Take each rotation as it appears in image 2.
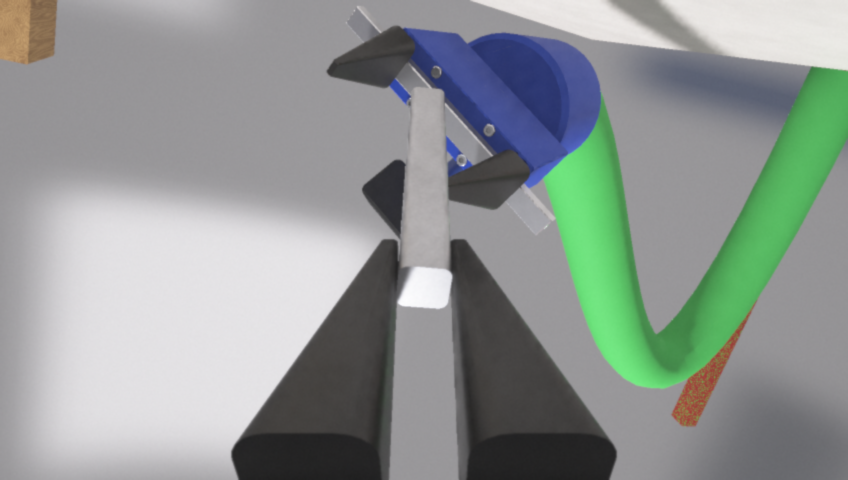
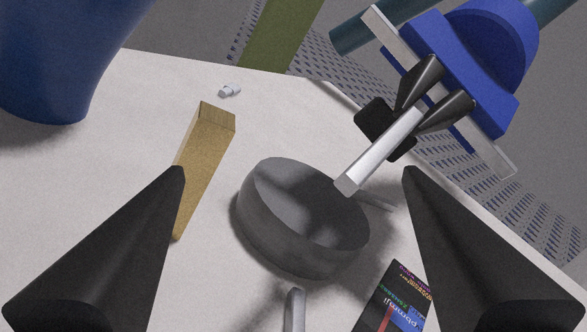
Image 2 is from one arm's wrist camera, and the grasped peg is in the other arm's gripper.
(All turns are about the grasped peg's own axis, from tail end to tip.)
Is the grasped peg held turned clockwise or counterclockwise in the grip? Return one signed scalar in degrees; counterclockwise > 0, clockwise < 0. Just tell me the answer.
6
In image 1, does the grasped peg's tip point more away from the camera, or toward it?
Away
